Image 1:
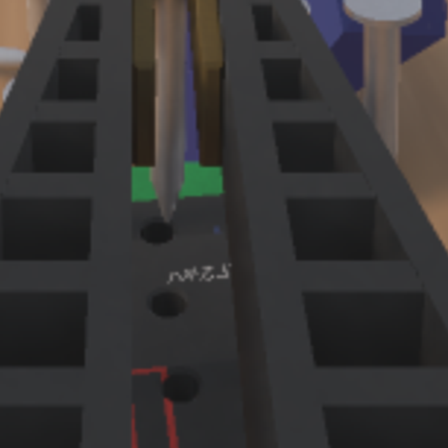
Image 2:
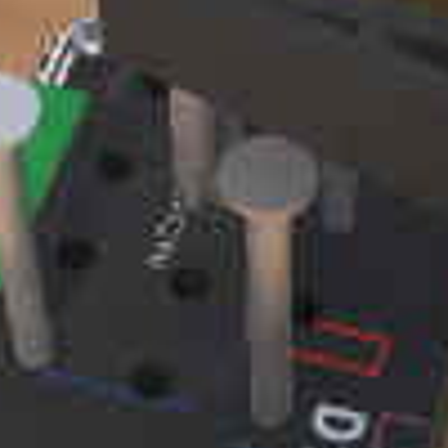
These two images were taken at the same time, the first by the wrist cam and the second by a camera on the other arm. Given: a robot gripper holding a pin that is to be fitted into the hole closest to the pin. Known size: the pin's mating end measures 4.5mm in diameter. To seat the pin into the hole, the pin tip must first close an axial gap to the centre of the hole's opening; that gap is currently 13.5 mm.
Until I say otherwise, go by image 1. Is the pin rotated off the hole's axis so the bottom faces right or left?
Left
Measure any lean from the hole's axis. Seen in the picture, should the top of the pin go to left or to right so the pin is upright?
left
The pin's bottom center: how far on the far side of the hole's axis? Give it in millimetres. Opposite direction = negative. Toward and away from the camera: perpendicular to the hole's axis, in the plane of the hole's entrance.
-1.0
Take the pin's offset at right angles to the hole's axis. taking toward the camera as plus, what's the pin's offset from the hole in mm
+1.0 mm
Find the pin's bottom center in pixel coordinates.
(167, 221)
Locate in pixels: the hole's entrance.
(167, 301)
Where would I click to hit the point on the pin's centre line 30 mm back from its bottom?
(168, 17)
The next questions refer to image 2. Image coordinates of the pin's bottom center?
(195, 212)
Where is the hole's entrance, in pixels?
(190, 280)
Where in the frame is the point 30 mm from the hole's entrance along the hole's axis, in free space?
(179, 118)
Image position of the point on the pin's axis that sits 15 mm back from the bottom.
(191, 124)
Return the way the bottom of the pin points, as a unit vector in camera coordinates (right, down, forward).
[-0.04, 0.61, 0.79]
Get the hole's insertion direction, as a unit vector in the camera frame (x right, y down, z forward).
[-0.03, 0.58, 0.81]
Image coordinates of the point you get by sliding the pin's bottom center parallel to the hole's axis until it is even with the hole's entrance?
(199, 281)
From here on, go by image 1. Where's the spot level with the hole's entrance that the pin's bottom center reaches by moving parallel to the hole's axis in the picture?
(170, 307)
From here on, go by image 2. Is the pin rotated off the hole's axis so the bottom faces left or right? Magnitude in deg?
Left, 1°
